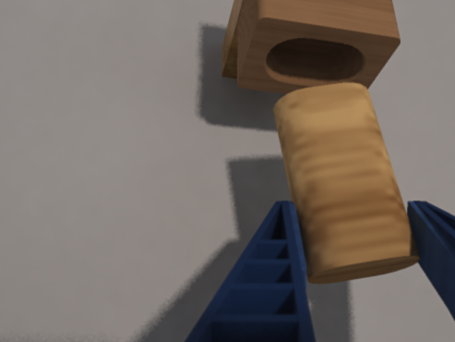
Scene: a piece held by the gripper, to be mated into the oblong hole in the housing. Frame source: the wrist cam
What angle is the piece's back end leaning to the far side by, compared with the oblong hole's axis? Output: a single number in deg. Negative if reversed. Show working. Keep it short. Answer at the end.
Tip at [321, 103]
30 mm back along its center line: [345, 199]
If it were straight, that would be at [330, 198]
The difference has a component of 2.9 px to the far side
At about 1.51 px/mm, that's 2.9 / 1.51 = 1.9 mm
Its back end leans asin(1.9 / 30) = 4° that way, so its tip points to the near side
Final answer: 4
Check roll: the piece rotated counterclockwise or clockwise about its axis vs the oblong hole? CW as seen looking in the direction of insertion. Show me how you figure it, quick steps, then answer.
Across its tip, its midline runs from [273, 109] to [367, 97]
Matched to the oblong hole, that would run from [275, 103] to [364, 103]
So it's rolled about 13° counterclockwise
Final answer: counterclockwise
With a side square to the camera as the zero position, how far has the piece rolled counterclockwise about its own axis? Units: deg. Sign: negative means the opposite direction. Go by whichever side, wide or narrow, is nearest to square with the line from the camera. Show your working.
Across its tip, its midline runs from [273, 109] to [367, 97]
Square to the camera, that would run from [274, 115] to [368, 91]
So it's rolled about 14° clockwise
Final answer: -14
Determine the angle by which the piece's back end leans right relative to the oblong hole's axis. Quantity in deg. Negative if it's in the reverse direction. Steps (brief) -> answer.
Tip at [321, 103]
30 mm back along its center line: [345, 199]
If it were straight, that would be at [330, 198]
The difference has a component of 15.3 px right
At about 3.86 px/mm, that's 15.3 / 3.86 = 4.0 mm
Its back end leans asin(4.0 / 30) = 8° that way, so its tip points left
Final answer: 8
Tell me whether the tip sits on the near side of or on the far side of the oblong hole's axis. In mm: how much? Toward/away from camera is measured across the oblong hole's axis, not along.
1.2 mm to the far side
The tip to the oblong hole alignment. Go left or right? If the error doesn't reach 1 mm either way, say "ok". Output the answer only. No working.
ok
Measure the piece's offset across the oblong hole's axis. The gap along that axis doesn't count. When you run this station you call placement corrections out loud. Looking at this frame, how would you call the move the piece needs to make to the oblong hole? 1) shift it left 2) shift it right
1
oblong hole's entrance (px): [314, 64]
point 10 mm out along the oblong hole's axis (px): [317, 91]
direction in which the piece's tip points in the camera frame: [-0.16, -0.87, 0.46]
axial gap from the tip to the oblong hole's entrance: 13.4 mm
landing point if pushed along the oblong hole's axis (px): [317, 66]
